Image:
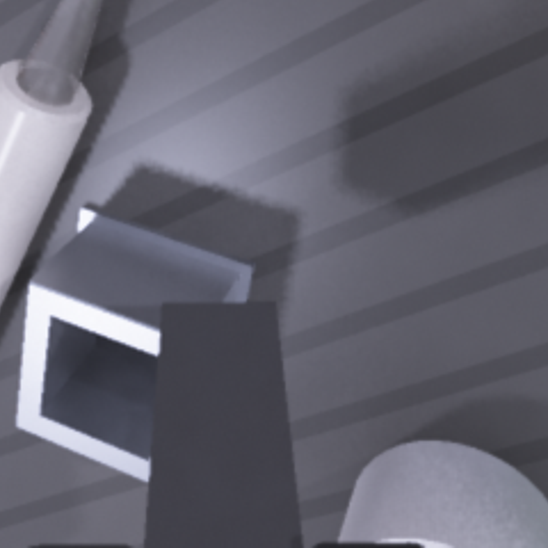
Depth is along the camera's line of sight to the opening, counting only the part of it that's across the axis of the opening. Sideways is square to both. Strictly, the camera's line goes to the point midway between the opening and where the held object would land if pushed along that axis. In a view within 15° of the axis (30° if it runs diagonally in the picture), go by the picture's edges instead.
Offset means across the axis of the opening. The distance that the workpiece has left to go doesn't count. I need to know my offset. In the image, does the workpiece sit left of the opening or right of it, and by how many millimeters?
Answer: Right of it, 11.7 mm

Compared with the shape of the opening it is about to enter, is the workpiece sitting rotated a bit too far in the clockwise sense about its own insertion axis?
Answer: No

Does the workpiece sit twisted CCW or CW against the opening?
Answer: It sits twisted 9° CCW.

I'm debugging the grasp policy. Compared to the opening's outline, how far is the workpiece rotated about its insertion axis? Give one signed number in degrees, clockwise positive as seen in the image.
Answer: -9°

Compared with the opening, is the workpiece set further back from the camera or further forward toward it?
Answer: Further forward

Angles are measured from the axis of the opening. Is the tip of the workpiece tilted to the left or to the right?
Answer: The tip is tilted to the left.

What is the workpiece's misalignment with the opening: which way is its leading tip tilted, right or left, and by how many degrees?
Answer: Left, 19 degrees
